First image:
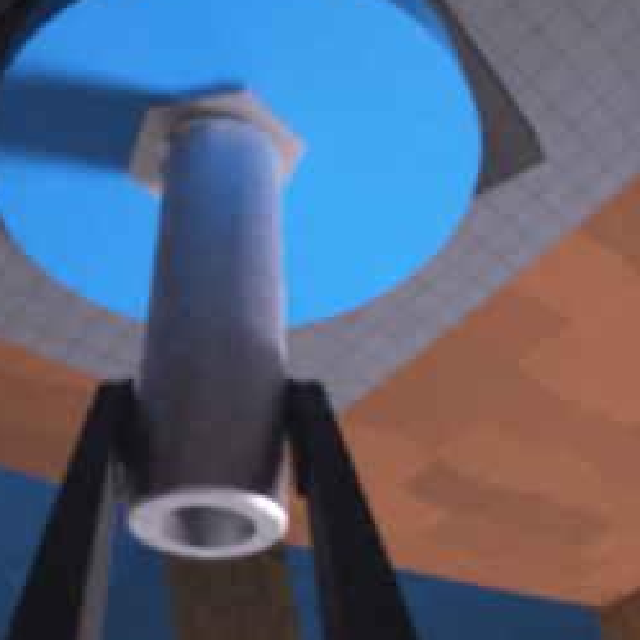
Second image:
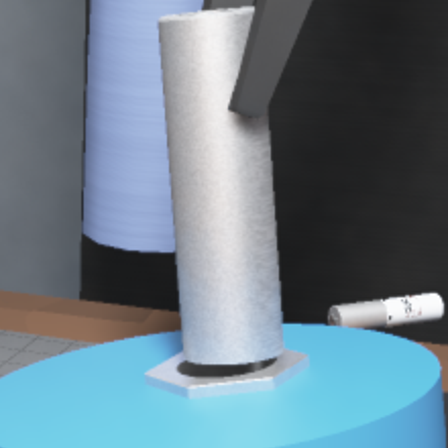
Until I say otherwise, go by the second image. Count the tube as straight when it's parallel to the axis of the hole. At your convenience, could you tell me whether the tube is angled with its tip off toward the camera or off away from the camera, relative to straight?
Toward
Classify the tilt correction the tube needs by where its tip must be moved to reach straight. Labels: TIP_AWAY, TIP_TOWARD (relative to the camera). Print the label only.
TIP_AWAY
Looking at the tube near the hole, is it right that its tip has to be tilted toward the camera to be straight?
No
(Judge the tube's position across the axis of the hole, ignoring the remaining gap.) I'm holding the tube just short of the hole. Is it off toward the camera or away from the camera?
It's off toward the camera.
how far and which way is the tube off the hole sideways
3 mm right
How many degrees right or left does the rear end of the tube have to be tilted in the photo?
2° left.
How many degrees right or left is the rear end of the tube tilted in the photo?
2° right.
